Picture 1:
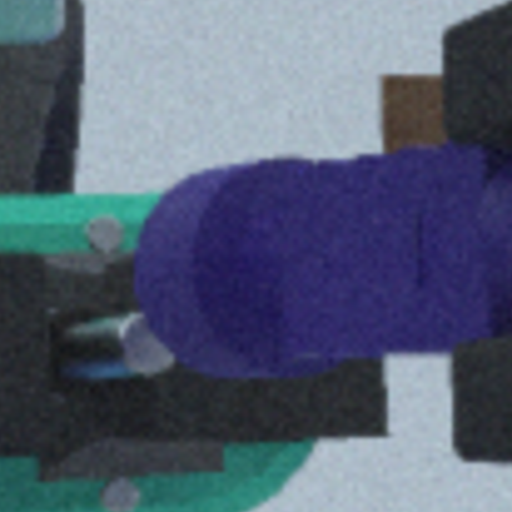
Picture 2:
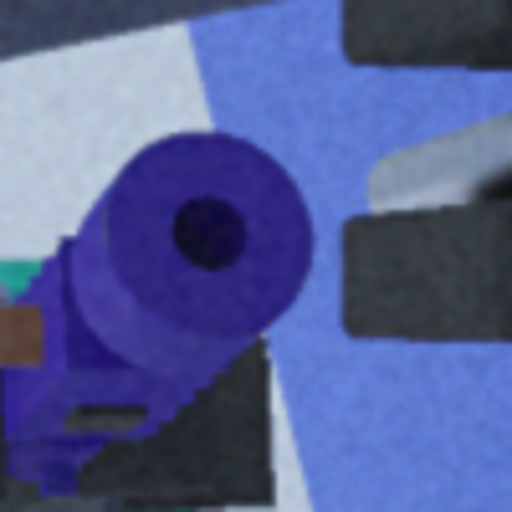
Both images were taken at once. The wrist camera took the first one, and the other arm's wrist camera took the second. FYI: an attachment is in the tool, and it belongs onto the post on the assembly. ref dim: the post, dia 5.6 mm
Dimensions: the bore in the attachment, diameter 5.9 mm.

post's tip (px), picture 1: (149, 342)
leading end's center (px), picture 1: (229, 272)
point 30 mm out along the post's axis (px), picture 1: (236, 330)
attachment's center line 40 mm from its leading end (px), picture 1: (487, 248)
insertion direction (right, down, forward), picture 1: [-0.35, -0.01, 0.94]
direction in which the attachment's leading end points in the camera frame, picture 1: [-0.51, -0.02, 0.86]
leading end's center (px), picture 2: (210, 233)
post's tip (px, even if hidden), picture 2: (403, 193)
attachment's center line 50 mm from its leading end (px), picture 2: (68, 385)
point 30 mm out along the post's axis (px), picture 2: (265, 237)
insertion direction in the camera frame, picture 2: [0.33, -0.07, -0.94]
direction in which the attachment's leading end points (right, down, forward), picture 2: [0.30, -0.25, -0.92]
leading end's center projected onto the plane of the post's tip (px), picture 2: (339, 188)
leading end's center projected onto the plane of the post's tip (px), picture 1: (143, 291)
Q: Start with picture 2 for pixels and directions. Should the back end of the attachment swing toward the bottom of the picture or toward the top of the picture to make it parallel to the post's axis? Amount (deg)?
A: up, 10°
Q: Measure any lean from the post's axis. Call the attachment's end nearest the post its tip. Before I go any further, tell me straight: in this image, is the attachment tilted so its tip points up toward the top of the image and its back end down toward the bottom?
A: Yes
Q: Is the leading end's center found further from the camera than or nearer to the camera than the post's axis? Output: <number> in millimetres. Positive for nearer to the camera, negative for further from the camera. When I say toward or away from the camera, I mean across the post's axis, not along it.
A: 4.2
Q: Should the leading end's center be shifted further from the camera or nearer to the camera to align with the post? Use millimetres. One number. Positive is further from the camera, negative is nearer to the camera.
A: 4.2
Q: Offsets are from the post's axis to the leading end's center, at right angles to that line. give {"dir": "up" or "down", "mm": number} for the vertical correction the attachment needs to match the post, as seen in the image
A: {"dir": "down", "mm": 1.6}
